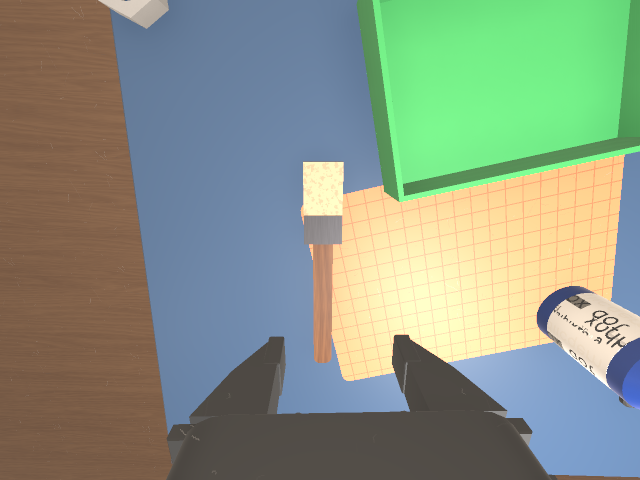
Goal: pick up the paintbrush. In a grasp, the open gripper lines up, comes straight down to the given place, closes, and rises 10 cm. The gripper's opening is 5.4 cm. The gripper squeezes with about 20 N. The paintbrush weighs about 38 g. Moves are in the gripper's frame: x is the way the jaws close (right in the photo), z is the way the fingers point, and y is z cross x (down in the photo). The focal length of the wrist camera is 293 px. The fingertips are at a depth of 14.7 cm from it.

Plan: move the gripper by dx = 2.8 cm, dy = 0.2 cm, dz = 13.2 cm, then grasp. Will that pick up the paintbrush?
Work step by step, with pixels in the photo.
Open fingertips: (329, 257) and (386, 256)
Their height above the table: 0.6 cm
Way in: a finger hits the paintbrush at (322, 250).
Answer: No

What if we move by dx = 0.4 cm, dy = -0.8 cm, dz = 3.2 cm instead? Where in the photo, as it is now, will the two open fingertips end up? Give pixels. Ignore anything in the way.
(295, 304) and (386, 302)

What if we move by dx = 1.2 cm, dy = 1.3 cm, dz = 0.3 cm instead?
(309, 368) and (412, 366)

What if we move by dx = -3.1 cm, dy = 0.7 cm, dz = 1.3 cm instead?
(232, 347) and (330, 345)

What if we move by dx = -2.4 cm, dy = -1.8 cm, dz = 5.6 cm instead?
(256, 273) and (337, 272)

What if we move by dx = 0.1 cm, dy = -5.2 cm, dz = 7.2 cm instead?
(293, 216) and (372, 215)

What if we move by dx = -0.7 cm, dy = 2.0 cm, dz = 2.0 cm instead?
(278, 357) and (369, 355)

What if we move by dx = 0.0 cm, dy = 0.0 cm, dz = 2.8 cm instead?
(289, 319) and (380, 318)
